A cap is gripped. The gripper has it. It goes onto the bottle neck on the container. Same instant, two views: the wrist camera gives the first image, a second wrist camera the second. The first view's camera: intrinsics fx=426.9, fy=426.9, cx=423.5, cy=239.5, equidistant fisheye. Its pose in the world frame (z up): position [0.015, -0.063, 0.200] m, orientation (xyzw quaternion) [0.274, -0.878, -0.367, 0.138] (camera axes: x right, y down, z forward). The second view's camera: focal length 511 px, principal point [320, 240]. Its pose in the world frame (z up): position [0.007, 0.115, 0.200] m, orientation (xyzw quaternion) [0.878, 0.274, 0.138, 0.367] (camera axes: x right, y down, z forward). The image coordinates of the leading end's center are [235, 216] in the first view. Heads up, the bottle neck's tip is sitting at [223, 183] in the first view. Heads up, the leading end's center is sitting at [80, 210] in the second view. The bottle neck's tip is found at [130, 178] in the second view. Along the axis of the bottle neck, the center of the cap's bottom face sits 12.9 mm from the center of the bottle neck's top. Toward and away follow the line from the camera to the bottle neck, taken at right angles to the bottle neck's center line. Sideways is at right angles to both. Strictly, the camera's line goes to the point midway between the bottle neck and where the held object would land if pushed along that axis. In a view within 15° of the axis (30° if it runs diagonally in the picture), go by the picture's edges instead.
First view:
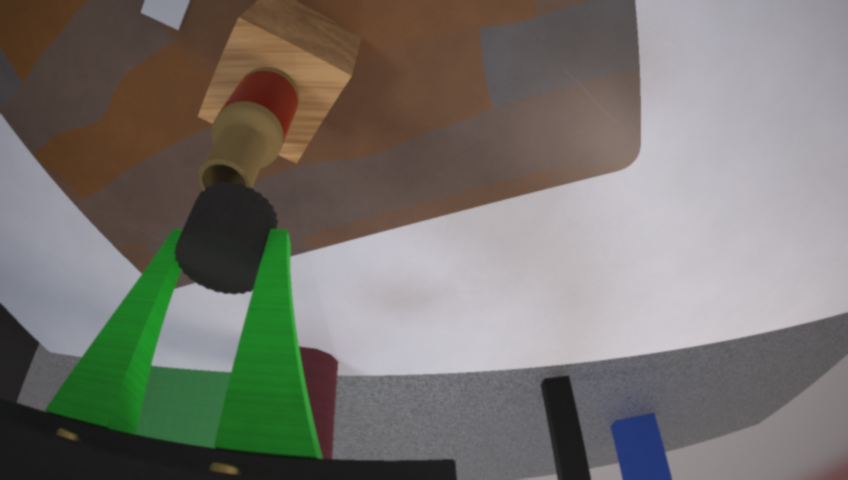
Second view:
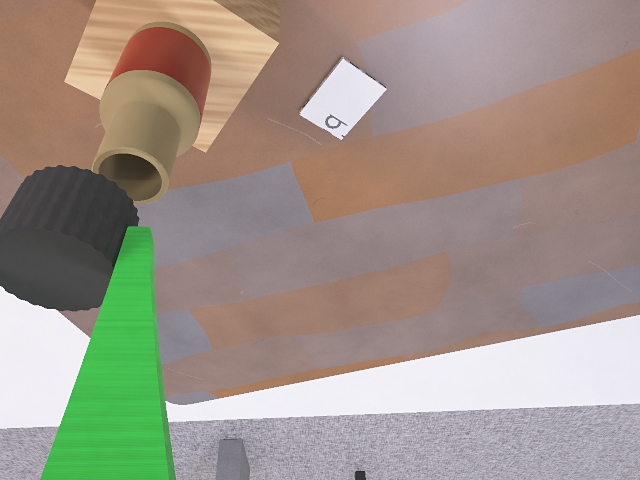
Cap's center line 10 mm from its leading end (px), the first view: [226, 242]
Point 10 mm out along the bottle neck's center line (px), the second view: [120, 206]
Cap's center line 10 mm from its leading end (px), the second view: [65, 244]
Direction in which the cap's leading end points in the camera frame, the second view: [-0.03, -0.71, 0.70]
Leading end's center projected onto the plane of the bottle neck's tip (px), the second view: [96, 173]
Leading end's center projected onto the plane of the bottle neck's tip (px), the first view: [247, 186]
